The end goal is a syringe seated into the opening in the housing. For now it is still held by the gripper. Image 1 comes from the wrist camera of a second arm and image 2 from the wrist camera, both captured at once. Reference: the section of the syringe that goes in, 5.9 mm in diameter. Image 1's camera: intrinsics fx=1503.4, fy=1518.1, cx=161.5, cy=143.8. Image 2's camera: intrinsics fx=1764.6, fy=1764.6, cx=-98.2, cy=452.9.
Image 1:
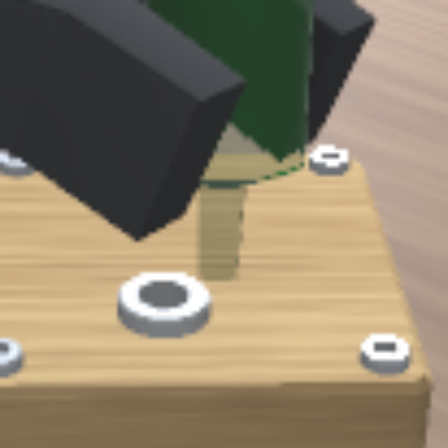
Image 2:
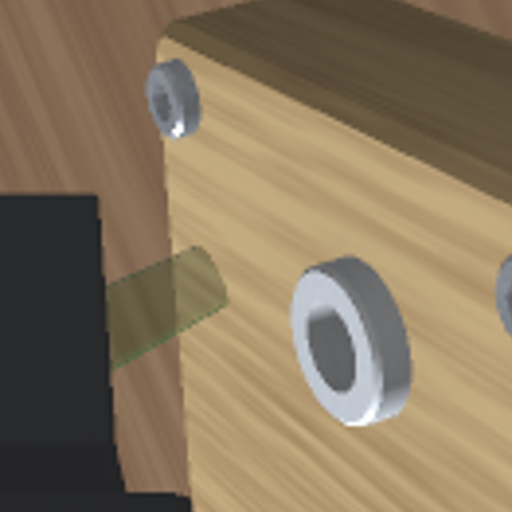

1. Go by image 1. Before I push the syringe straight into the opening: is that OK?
Not yet. Swing the syringe's back end 13° toward the viewer, pivoting on its tip. Shift the syringe 7 mm to the left and 4 mm away from the viewer. Then slide it straight in.
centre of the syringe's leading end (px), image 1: (217, 275)
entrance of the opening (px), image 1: (164, 294)
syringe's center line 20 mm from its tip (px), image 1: (224, 113)
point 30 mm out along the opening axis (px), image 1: (168, 75)
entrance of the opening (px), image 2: (331, 347)
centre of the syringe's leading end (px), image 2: (210, 276)
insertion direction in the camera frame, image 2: [0.94, -0.28, 0.21]
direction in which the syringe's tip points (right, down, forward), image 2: [0.89, -0.45, 0.09]
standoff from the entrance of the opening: 6 mm
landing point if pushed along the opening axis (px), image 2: (283, 255)
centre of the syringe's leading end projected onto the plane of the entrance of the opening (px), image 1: (216, 315)
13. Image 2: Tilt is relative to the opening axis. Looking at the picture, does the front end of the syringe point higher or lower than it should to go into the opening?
higher
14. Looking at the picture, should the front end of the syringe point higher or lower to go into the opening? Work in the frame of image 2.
lower
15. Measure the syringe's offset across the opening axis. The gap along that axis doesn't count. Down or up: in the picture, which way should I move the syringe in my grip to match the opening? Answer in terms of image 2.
down
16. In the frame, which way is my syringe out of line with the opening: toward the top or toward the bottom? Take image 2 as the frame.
top
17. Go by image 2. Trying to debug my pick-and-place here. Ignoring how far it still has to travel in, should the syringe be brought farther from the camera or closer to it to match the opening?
Closer
